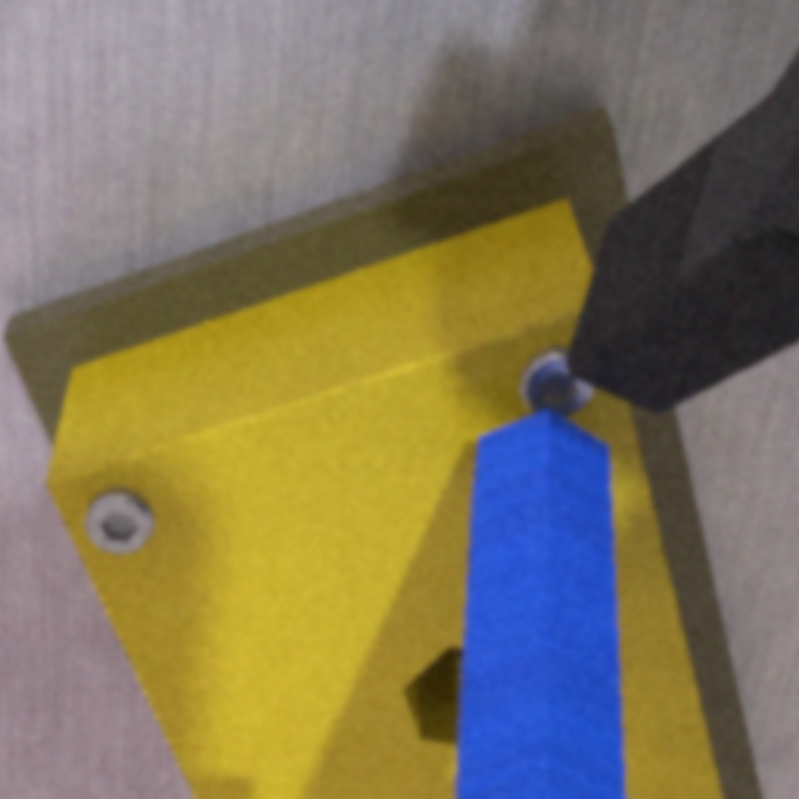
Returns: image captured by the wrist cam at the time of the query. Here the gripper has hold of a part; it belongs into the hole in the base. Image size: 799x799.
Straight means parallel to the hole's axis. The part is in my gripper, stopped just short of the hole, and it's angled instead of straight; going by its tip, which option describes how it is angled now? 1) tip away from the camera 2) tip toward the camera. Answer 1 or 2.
2
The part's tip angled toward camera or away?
toward
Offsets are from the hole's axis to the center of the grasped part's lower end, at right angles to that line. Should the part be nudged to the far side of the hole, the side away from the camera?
Yes
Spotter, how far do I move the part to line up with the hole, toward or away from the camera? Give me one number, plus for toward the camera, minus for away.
-26 mm
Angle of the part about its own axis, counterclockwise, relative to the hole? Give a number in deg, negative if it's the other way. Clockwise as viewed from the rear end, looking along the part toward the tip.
-21
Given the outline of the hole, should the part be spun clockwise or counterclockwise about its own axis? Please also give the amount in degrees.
Counterclockwise, 21 degrees
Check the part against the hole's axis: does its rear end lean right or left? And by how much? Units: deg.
Left, 7 degrees
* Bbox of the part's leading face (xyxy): [472, 412, 607, 530]
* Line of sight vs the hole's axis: 35 degrees
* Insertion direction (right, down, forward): [0.05, -0.62, 0.78]
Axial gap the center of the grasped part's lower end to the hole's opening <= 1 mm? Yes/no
No
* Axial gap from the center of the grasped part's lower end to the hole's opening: 4 mm
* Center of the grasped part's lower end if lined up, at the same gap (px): (471,725)
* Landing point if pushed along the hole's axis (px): (533,449)
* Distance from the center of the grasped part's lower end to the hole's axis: 28 mm
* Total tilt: 8 degrees
